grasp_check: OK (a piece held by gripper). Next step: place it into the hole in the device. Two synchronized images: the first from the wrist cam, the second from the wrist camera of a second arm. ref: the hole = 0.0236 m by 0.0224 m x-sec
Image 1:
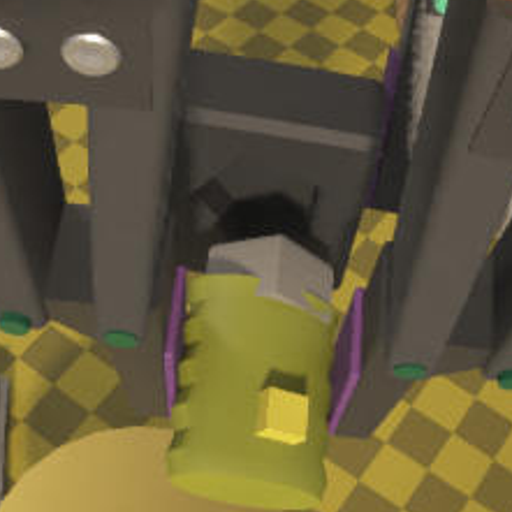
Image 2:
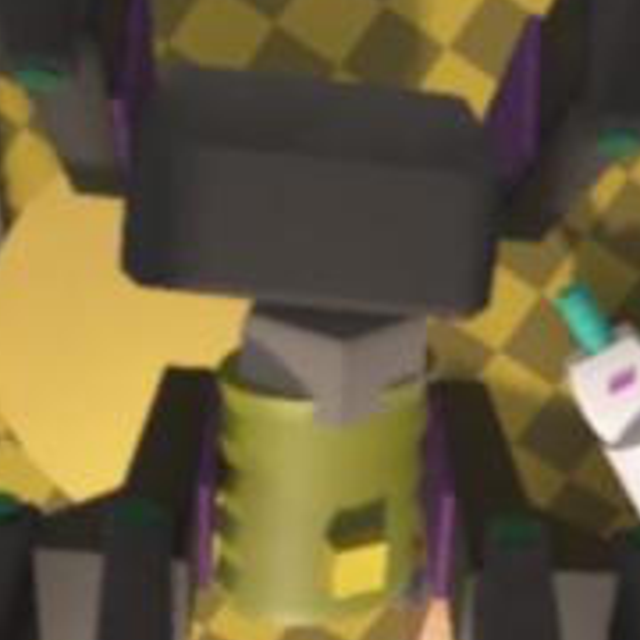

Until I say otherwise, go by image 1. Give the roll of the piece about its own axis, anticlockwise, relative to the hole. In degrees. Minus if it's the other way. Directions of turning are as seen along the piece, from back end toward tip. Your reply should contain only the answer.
-24
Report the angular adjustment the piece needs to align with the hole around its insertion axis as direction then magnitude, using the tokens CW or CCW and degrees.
CCW 24
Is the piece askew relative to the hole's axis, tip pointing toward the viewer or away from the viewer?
Toward
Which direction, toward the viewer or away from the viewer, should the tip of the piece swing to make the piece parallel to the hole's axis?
Away
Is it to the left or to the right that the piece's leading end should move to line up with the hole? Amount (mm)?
Left, 3.6 mm
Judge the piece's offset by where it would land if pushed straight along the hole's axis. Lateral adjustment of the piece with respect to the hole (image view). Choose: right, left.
Left
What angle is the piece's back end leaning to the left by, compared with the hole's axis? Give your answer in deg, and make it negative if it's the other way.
-3
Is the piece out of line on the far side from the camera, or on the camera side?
On the far side from the camera, 6.5 mm.
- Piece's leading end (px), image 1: (268, 264)
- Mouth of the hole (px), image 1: (259, 206)
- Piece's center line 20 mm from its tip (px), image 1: (258, 365)
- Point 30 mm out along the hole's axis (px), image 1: (233, 348)
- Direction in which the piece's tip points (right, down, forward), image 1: [0.04, -0.93, 0.38]
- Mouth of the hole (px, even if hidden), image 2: (310, 252)
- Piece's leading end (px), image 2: (332, 301)
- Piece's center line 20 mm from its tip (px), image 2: (323, 442)
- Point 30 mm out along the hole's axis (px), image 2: (286, 483)
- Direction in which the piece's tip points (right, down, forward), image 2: [0.10, -0.94, -0.32]
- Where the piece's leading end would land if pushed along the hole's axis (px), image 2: (339, 239)
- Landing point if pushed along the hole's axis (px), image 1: (274, 230)
